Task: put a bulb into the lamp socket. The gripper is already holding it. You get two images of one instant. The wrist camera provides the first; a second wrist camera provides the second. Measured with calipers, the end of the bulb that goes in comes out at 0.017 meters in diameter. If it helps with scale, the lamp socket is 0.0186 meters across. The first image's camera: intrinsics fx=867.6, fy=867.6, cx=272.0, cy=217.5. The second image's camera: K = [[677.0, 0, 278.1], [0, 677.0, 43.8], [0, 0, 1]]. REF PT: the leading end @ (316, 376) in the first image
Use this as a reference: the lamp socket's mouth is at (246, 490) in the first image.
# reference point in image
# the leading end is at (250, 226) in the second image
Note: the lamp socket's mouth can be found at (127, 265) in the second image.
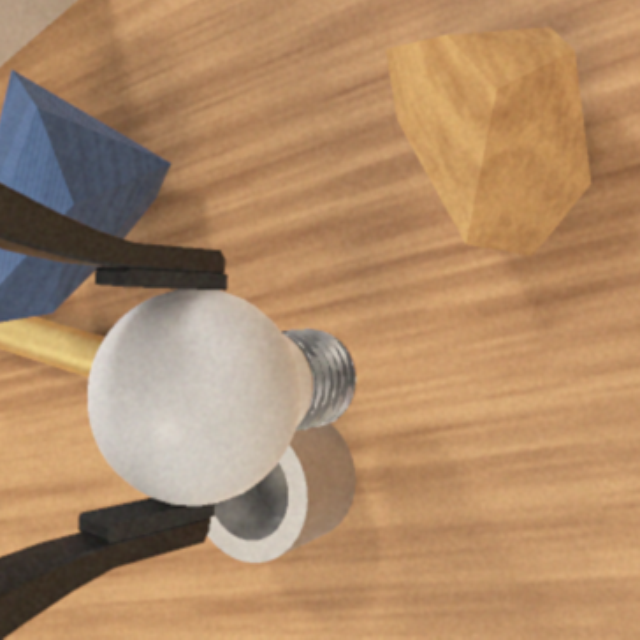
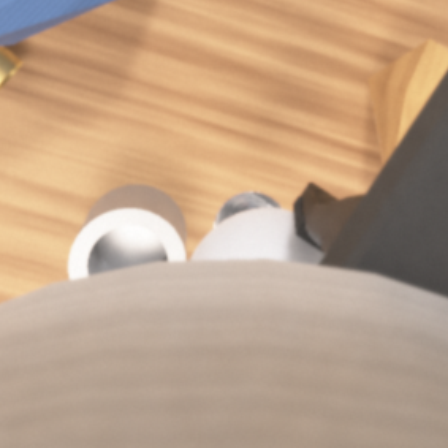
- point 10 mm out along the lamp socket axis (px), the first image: (216, 500)
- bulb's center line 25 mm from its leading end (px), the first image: (237, 387)
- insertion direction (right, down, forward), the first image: [0.52, 0.09, 0.85]
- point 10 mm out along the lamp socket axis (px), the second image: (123, 283)
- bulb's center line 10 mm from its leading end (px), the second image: (254, 242)
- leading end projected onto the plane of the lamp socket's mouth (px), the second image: (247, 216)
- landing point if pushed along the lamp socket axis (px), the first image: (333, 373)
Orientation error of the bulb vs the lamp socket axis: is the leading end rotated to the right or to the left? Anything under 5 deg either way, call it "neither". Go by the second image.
neither
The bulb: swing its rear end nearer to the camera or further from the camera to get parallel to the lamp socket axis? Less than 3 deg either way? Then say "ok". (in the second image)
ok
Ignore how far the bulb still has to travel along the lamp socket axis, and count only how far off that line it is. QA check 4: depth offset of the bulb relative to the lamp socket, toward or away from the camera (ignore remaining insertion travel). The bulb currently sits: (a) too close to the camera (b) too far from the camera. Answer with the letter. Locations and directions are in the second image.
a
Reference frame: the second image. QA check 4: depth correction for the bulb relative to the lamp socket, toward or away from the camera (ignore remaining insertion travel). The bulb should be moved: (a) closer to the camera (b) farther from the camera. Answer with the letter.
b
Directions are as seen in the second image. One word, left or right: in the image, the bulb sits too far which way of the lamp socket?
right
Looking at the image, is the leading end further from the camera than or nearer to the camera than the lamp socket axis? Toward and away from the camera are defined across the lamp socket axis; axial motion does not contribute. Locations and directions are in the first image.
nearer
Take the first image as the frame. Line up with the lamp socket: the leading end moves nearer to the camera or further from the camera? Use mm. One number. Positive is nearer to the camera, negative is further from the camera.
-24.4
